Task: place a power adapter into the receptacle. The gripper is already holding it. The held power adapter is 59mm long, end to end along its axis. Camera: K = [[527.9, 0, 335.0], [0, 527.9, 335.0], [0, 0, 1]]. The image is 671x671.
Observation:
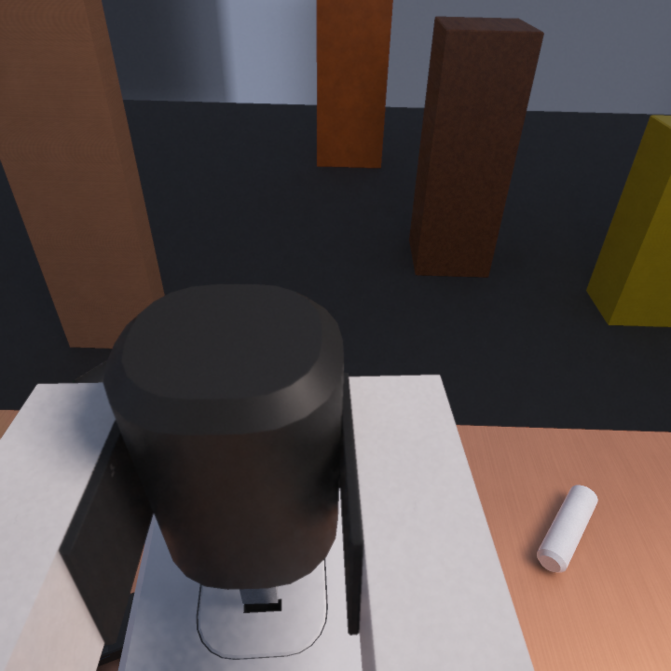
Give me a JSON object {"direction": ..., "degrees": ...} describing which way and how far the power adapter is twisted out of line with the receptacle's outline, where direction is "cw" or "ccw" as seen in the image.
{"direction": "cw", "degrees": 2}

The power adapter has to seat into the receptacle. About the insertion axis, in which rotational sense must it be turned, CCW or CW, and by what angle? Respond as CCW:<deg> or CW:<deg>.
CCW:2

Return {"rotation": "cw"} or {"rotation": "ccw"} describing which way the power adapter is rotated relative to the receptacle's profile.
{"rotation": "cw"}
